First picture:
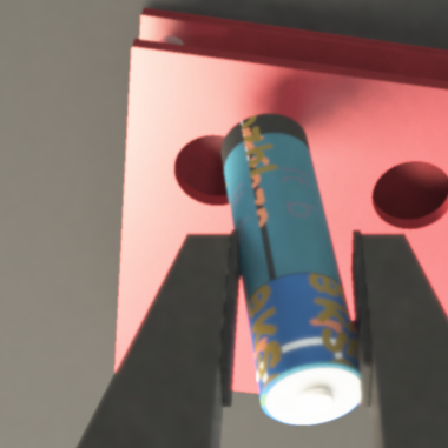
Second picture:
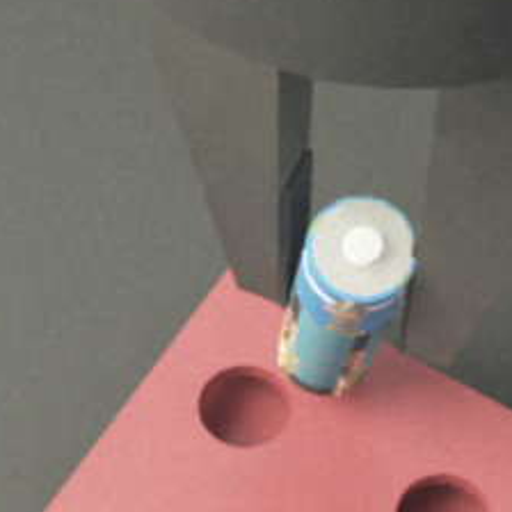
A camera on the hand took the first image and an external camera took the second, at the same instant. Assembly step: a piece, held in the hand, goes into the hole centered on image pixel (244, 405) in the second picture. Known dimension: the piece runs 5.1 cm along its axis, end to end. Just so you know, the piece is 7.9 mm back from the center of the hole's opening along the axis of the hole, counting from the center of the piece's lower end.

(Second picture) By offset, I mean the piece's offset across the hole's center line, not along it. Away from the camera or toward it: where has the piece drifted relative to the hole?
Away from it
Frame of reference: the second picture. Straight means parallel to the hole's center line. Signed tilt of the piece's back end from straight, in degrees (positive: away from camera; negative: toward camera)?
-14°
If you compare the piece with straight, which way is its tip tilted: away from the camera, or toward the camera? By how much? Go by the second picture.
Away from the camera, 14 degrees
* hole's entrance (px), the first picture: [215, 171]
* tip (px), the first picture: [264, 145]
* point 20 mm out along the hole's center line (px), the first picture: [207, 237]
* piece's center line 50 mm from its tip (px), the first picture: [314, 397]
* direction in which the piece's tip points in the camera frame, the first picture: [-0.15, -0.76, 0.64]
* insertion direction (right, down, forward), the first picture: [0.00, -0.62, 0.79]
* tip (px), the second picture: [324, 351]
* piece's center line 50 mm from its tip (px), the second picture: [362, 247]
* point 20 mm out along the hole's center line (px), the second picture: [244, 342]
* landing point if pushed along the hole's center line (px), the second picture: [322, 376]
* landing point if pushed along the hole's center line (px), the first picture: [265, 122]
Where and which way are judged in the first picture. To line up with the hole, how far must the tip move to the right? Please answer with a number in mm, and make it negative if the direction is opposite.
-7.9
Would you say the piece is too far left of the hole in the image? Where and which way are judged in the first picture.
No
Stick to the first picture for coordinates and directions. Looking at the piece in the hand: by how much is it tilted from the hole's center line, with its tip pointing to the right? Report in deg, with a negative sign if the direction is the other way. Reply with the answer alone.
-10
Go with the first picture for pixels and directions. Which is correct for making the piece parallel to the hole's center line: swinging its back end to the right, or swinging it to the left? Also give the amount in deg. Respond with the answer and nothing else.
left, 10°
